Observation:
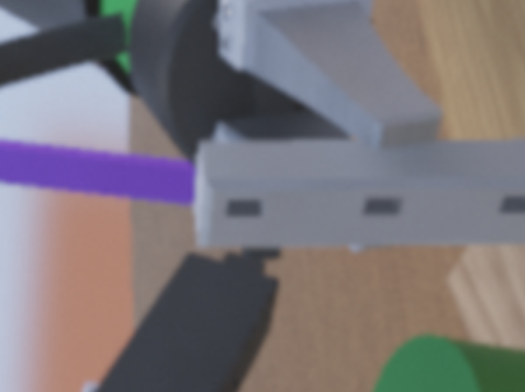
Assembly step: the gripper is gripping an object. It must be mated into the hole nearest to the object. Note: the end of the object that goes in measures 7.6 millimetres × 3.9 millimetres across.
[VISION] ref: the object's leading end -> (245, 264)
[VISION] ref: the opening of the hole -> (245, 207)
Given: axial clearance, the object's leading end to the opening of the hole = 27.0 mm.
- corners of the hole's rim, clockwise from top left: (227, 199), (265, 198), (263, 216), (225, 216)
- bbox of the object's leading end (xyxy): [225, 250, 267, 278]
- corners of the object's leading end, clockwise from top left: (227, 250), (267, 261), (263, 278), (225, 267)
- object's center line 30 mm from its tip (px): (183, 370)
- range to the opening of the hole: 18.4 cm
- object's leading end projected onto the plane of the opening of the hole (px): (232, 180)
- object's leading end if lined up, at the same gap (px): (260, 292)
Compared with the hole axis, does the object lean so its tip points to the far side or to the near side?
far side
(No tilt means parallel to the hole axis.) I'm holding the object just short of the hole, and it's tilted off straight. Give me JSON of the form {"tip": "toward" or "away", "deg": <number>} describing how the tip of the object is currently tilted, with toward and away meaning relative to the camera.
{"tip": "away", "deg": 7}
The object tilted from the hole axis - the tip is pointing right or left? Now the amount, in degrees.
right, 25°
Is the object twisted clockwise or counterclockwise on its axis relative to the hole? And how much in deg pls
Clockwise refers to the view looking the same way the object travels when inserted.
Unclear from this view: somewhere between 19° clockwise and 9° counterclockwise. A closer look or another angle would help.
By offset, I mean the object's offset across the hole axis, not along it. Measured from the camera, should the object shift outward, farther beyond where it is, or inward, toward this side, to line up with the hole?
Outward
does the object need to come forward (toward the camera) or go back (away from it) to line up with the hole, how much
back, 7 mm
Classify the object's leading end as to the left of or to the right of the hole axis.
left
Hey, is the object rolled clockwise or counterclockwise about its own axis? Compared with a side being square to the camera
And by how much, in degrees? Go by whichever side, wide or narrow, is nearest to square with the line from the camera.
Can't tell exactly from this view: probably between 3° counterclockwise and 31° counterclockwise. A closer look or another angle would help.
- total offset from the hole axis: 8 mm
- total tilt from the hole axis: 26°
